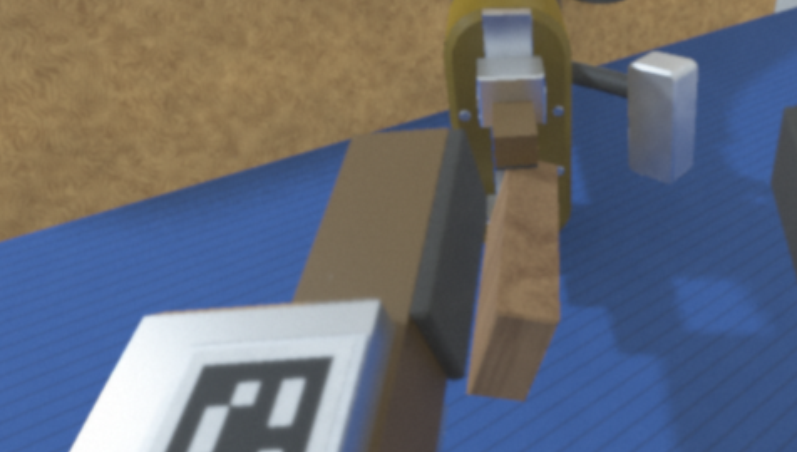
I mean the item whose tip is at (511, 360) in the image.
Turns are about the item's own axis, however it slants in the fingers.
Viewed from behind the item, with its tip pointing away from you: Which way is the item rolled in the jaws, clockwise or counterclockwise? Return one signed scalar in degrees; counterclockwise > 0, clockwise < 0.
17

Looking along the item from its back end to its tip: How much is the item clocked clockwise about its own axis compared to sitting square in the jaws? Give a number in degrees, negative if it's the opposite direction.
-17

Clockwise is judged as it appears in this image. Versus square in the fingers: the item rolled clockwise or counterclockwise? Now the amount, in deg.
17° clockwise

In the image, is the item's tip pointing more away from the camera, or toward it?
Toward

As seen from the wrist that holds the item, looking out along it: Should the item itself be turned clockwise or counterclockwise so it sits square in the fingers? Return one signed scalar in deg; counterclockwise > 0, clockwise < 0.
-17
